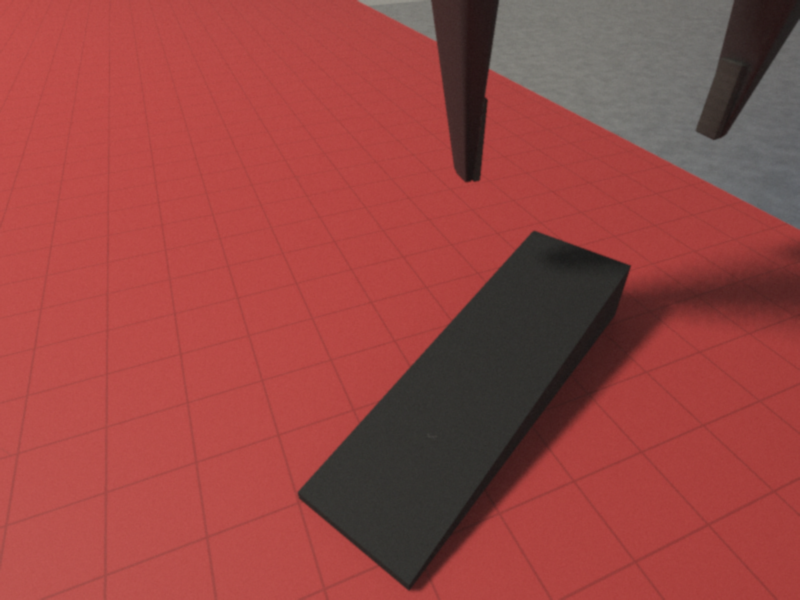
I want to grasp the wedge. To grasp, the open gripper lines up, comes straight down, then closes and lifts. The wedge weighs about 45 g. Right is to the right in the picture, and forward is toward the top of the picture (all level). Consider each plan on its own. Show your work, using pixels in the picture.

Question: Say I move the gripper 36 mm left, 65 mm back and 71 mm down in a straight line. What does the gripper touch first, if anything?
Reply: Path of the gripper's tip: (596, 154) to (483, 472)
Height above the table: 52 mm to -19 mm
After 63 mm, a finger hits the wedge at (398, 381).
Answer: The wedge

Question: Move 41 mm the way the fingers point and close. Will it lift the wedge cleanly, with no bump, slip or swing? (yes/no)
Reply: Open fingertips: (464, 287) and (665, 241)
Their height above the table: 11 mm
Way in: clear.
The fingers overlap it by 11 mm from their tips.
They only catch its edge, so the first finger pushes it aside.
Answer: no
